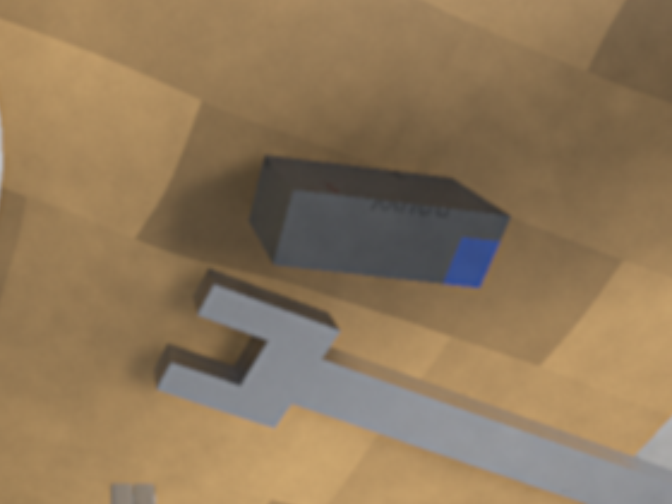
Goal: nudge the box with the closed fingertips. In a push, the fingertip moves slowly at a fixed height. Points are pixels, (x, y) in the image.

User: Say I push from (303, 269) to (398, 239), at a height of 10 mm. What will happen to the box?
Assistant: It slides, and turns counterclockwise by about 15° (seen from above).
